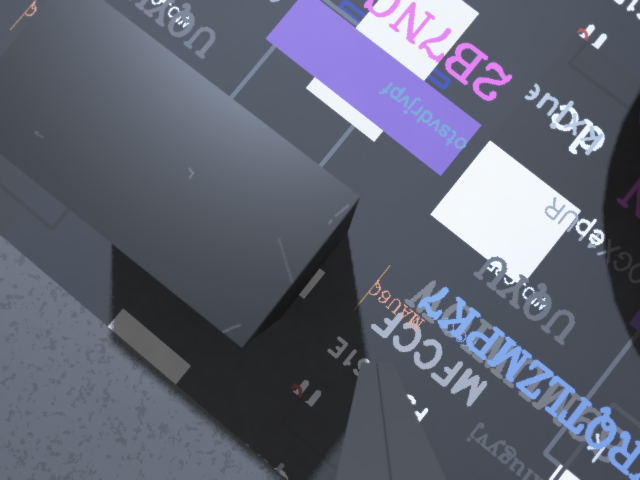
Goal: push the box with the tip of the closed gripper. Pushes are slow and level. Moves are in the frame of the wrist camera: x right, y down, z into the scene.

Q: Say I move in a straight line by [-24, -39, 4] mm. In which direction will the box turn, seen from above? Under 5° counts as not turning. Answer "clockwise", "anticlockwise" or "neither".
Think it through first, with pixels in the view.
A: The push goes from [374, 387] to [273, 217].
In the view, it goes mostly up.
The center of mass is at [201, 188]. Projected to the push's height, it's at [175, 170].
The push's line passes right of the center of mass.
Pushing up, right of the center of mass, turns it counterclockwise.
Answer: anticlockwise

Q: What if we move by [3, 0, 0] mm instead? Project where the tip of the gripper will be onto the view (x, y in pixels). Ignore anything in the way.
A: [389, 387]

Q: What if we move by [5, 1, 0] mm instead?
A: [397, 393]

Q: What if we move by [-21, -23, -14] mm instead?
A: [278, 293]

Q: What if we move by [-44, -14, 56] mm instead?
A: [228, 298]

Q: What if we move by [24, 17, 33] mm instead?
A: [444, 413]
